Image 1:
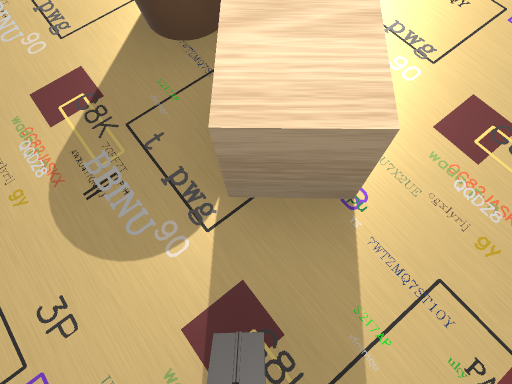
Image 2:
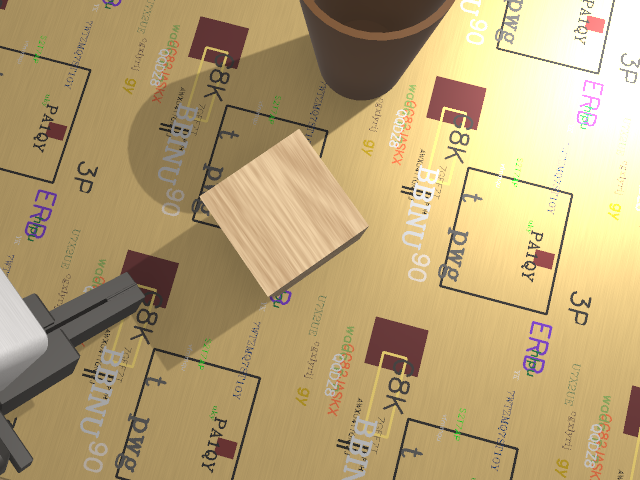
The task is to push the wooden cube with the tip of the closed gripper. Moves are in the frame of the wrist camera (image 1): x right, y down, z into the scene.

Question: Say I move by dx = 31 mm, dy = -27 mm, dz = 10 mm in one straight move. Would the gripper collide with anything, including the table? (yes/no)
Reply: no
